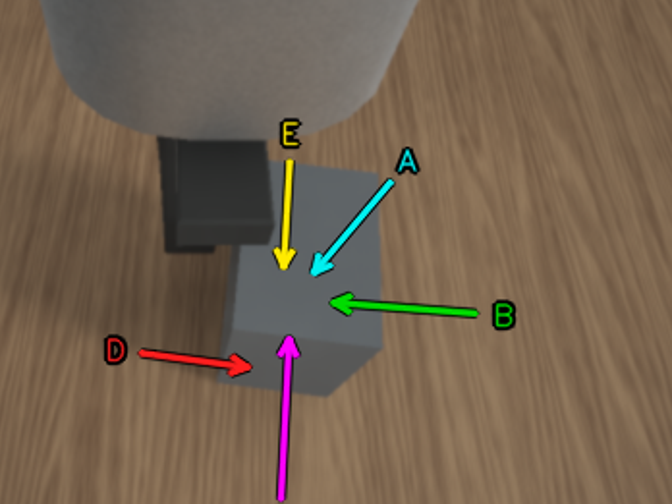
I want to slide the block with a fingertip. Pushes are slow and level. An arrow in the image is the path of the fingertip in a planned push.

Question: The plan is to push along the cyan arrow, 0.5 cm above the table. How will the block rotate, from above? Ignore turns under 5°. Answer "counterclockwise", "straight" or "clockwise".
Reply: straight
